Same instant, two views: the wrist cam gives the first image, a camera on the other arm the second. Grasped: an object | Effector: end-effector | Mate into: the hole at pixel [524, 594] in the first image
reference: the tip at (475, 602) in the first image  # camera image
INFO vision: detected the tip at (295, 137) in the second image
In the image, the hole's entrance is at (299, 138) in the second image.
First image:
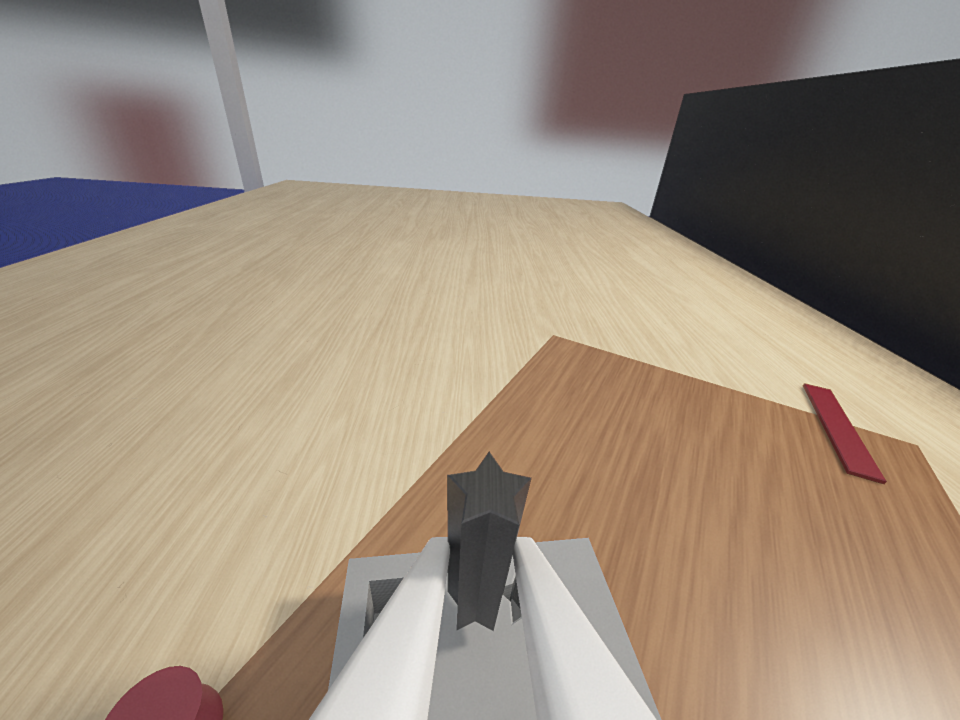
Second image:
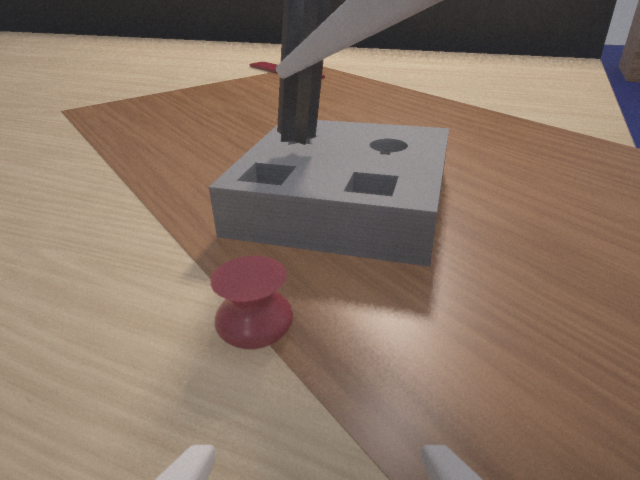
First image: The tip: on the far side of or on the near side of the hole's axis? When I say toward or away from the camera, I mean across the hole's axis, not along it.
Near side
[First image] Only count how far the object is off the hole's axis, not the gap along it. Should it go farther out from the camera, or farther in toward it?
Farther out from the camera, 12 mm.
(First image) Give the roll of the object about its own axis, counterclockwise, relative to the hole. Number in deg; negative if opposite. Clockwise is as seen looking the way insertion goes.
-7.3
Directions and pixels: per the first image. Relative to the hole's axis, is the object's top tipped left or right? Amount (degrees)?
1.3° right
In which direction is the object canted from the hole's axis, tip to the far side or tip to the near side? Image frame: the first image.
Far side
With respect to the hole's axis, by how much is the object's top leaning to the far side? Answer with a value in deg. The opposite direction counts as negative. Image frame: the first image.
-8.0
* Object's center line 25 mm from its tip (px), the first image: (479, 573)
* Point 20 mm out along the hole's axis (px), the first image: (531, 564)
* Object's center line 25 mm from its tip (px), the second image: (299, 87)
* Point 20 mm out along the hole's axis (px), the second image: (297, 101)
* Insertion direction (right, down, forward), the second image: [0.03, 0.85, 0.52]
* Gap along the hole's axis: 8 mm
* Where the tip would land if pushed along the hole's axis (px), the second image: (296, 152)
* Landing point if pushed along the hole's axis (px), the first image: (474, 614)
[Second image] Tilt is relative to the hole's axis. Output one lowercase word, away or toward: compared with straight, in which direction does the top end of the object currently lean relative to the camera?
toward
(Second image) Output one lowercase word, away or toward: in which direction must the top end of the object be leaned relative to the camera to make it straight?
away
